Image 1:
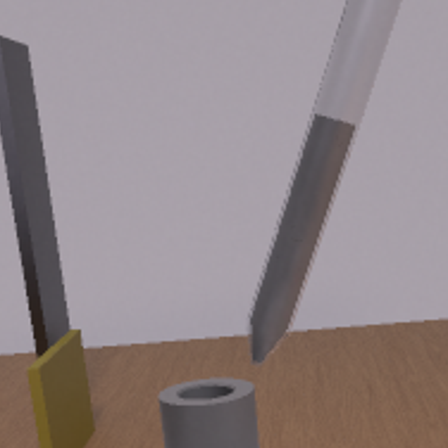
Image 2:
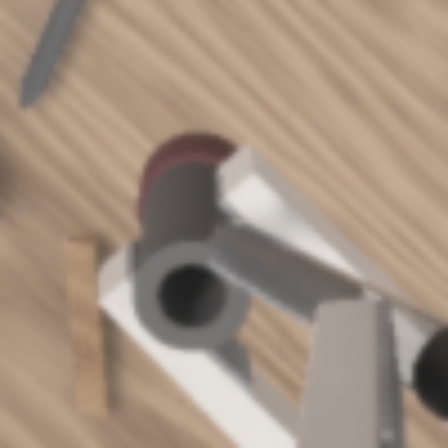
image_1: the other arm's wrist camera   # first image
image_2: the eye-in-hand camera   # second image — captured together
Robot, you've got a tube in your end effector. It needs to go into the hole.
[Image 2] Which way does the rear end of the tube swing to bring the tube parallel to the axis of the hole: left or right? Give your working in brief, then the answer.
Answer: Leading end at (217, 239)
50 mm back along its center line: (345, 310)
If it were straight, that would be at (215, 381)
The difference has a component of 127.4 px right
At about 7.81 px/mm, that's 127.4 / 7.81 = 16.3 mm
Its rear end leans asin(16.3 / 50) = 19° that way, so its leading end points left
So: Left
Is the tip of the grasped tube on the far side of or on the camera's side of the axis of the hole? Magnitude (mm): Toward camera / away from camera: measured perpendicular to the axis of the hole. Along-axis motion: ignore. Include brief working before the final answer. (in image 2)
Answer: Image 2: leading end at (217, 239), hole at (191, 297)
Image 1: leading end at (255, 364), hole at (206, 391)
Let g be the gap along the axis, d the offset away from image 2's camera, and s the offset to the right in image 2
s ≈ 3.8 mm
In image 2 it looks -9.2 mm out along the axis: 0.4 g + 0.92 d - 0.02 s = -9.2
In image 1 it looks 4.4 mm out along the axis: 0.96 g - 0.19 d - 0.19 s = 4.4
Solving: g = 3.1 mm, d = -11.3 mm
So: 11.3 mm to the camera's side
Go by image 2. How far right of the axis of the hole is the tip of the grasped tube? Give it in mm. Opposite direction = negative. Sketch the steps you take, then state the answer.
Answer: Leading end at (217, 239), hole at (191, 297)
Gap along the axis ≈ 3.0 mm
Pushed straight in, it lands at (218, 232)
Its miss has a component of 23.6 px right
Scale that way ≈ 6.28 px/mm
Offset = 23.6 / 6.28 = 3.8 mm
So: 3.8
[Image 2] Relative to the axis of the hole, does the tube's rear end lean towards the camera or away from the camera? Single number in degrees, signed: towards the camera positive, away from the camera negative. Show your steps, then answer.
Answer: Leading end at (217, 239)
50 mm back along its center line: (345, 310)
If it were straight, that would be at (215, 381)
The difference has a component of 64.0 px towards the camera
At about 7.11 px/mm, that's 64.0 / 7.11 = 9.0 mm
Its rear end leans asin(9.0 / 50) = 10° that way, so its leading end points away from the camera
So: 10
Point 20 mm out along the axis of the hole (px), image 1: (196, 291)
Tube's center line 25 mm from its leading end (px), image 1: (294, 246)
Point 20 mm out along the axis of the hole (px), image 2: (188, 350)
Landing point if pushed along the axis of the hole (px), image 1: (256, 378)
